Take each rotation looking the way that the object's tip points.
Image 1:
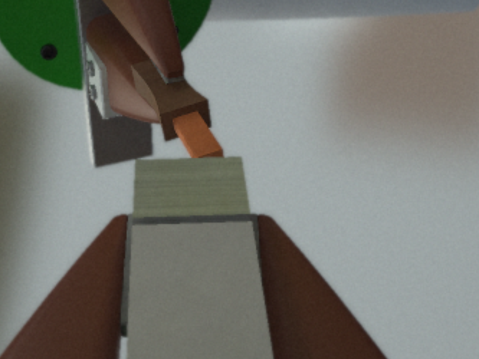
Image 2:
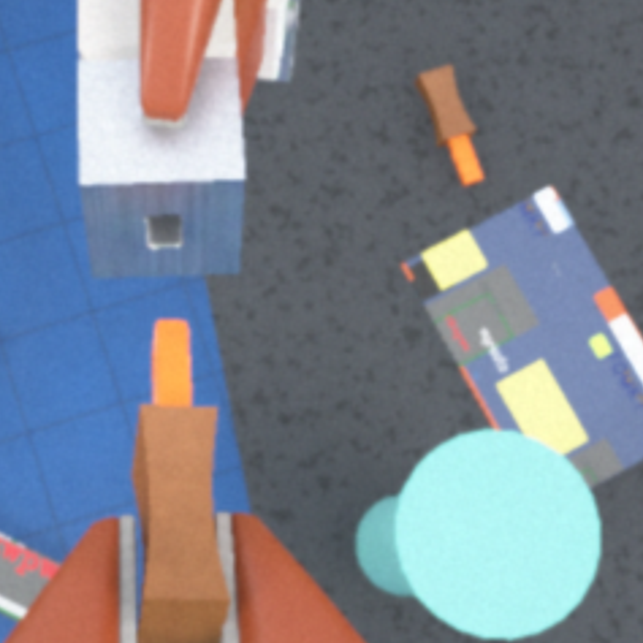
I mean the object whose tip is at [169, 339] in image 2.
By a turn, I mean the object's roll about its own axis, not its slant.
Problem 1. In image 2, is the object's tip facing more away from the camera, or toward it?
Away
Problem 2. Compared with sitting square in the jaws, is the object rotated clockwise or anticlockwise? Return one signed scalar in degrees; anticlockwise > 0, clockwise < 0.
-7
